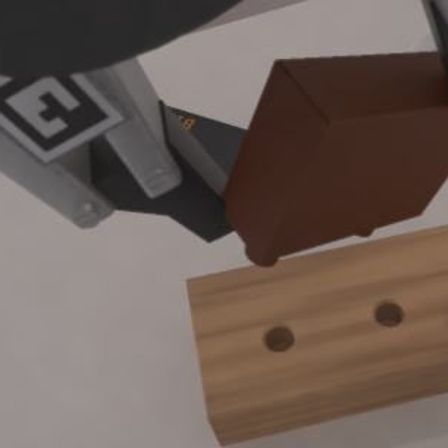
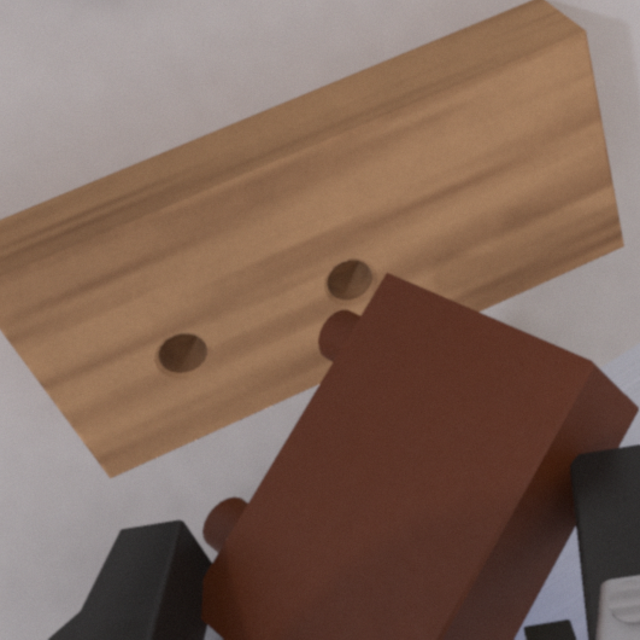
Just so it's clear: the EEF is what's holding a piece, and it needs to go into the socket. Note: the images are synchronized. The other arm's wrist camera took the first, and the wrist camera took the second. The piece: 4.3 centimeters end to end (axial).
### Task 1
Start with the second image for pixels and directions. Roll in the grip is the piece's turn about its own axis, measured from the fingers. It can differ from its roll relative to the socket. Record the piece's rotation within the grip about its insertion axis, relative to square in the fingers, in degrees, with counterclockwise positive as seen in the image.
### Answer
+23°
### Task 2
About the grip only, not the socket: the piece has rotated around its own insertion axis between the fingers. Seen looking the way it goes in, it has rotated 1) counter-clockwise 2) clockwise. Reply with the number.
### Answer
1
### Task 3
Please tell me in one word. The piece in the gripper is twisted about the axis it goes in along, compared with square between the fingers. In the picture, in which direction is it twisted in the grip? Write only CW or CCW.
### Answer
CCW
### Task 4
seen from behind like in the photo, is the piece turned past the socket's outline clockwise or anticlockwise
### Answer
anticlockwise
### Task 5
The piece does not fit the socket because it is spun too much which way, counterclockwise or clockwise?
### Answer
counterclockwise
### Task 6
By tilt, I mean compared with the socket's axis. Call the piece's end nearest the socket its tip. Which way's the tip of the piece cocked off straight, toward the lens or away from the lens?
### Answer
Away
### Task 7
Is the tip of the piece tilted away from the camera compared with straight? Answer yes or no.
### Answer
yes
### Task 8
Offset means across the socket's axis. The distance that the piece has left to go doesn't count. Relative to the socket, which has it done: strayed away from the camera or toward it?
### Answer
toward
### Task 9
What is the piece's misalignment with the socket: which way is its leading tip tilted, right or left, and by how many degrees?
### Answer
Left, 26 degrees
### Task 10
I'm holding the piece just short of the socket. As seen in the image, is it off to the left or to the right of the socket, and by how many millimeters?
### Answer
To the left, 3 mm
